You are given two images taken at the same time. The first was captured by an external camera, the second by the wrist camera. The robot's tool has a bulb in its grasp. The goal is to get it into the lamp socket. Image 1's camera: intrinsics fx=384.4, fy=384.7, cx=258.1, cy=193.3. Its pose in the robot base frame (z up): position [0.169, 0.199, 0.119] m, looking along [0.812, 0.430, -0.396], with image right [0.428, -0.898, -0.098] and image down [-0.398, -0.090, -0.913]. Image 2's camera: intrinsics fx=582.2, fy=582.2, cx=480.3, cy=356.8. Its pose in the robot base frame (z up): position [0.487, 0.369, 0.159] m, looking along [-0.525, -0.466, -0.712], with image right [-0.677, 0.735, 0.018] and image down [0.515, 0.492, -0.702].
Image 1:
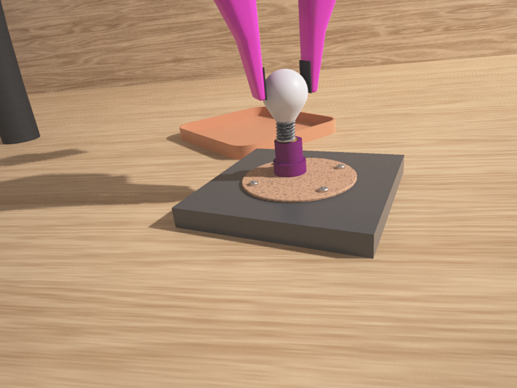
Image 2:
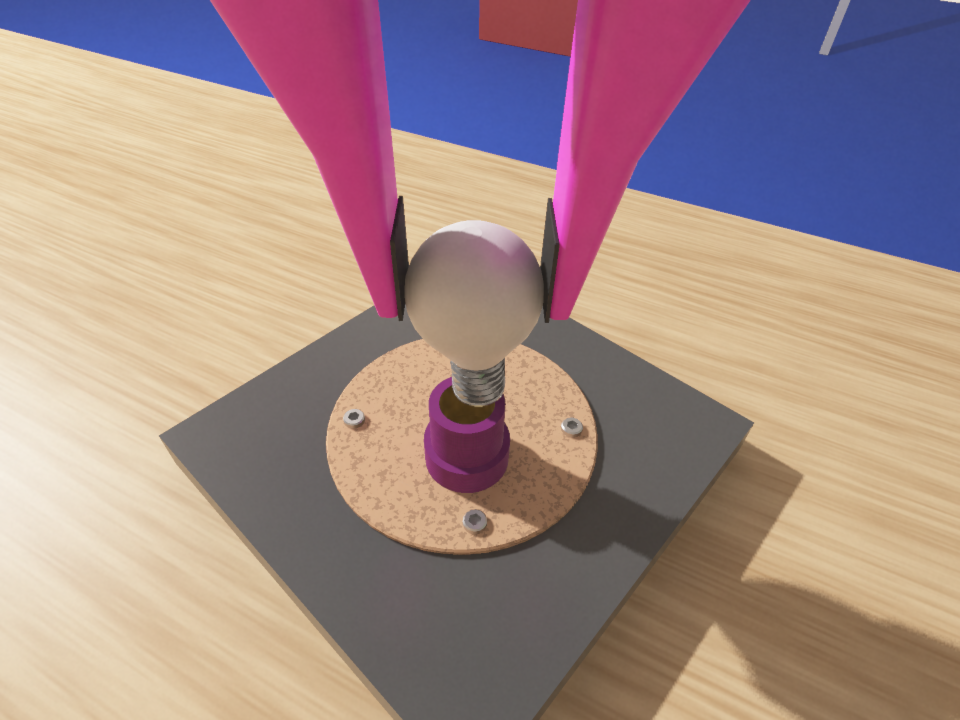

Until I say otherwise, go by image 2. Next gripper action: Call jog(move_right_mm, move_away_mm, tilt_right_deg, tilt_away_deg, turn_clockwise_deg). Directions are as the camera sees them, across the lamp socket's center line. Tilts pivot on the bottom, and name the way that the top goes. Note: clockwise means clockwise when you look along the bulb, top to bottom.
jog(-3.1, -3.9, 3, 0, 0)

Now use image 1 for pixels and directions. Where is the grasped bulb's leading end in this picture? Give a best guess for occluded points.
(285, 139)

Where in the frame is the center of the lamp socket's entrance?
(288, 139)

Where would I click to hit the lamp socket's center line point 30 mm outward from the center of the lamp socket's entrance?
(285, 97)

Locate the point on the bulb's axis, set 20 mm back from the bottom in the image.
(285, 111)

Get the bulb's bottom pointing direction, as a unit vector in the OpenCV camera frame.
[0.05, 0.92, 0.38]

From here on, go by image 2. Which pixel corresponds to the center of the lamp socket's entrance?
(467, 402)

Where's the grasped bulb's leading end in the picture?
(479, 387)

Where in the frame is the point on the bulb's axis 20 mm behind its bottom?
(476, 331)

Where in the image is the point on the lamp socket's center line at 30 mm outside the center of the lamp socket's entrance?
(467, 315)

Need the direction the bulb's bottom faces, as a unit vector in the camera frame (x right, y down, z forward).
[0.03, 0.70, 0.71]

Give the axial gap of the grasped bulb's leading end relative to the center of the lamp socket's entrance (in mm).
1

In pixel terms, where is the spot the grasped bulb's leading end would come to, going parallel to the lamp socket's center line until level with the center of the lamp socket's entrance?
(479, 391)

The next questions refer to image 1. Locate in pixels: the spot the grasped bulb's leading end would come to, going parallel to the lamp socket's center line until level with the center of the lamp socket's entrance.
(285, 141)

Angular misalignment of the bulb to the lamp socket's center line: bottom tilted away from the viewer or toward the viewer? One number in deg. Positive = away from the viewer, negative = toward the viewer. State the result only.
-1

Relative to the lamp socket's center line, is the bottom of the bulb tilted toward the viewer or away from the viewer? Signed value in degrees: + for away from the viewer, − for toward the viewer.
-1

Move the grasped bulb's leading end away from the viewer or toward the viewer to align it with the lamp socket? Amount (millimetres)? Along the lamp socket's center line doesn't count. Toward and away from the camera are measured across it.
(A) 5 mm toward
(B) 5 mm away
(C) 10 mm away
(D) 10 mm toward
B
